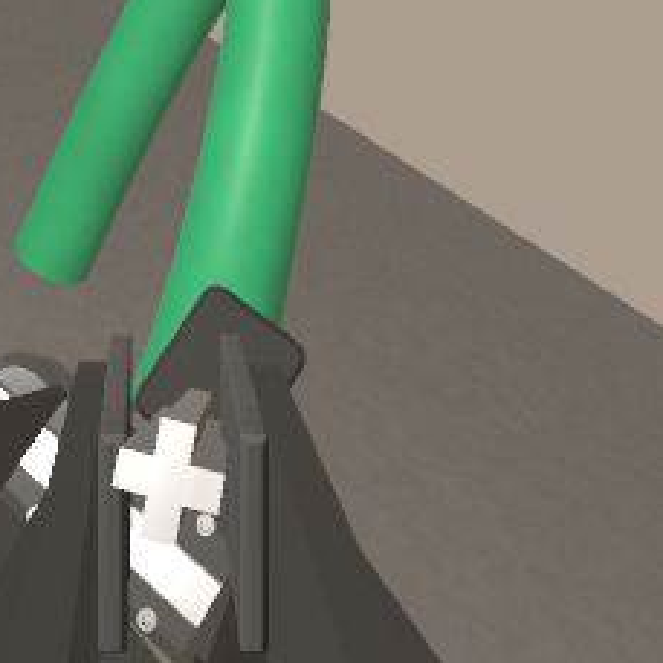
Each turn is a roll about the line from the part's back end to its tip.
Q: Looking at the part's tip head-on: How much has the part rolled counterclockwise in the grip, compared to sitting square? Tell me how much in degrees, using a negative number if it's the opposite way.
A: +12.6
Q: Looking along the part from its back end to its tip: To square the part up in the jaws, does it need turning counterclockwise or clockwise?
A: Counterclockwise
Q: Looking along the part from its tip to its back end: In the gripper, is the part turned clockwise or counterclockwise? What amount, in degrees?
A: 12.6° counterclockwise
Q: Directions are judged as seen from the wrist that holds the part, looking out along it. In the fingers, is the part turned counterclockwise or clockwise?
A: Clockwise
